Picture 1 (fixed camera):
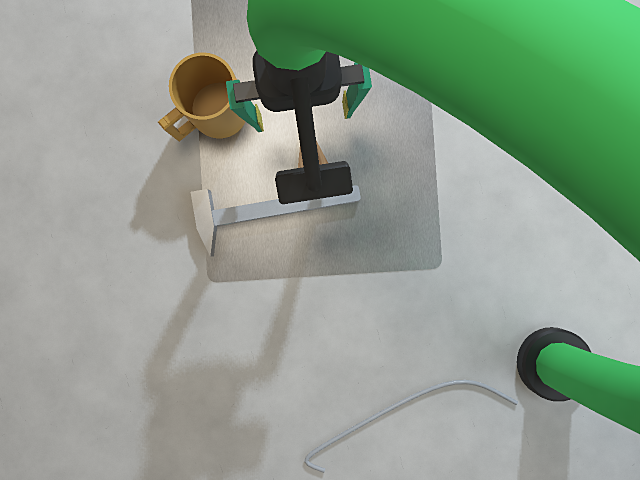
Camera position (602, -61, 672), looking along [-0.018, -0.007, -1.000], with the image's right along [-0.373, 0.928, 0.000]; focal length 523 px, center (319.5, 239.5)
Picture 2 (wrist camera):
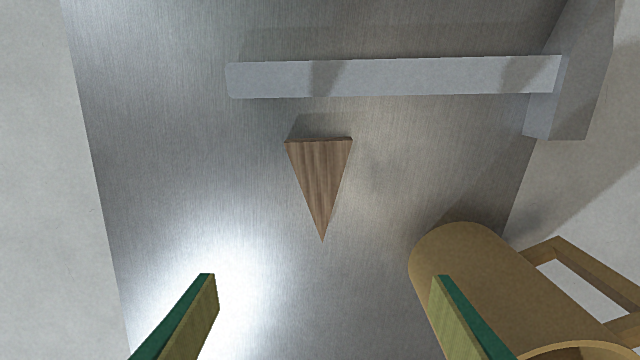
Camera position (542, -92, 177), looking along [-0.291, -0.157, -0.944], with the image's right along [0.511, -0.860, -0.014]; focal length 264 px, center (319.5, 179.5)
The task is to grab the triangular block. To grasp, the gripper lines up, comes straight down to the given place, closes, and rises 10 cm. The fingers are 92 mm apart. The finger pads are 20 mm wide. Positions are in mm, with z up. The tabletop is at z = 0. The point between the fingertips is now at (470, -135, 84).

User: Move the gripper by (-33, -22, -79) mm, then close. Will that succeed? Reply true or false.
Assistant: false
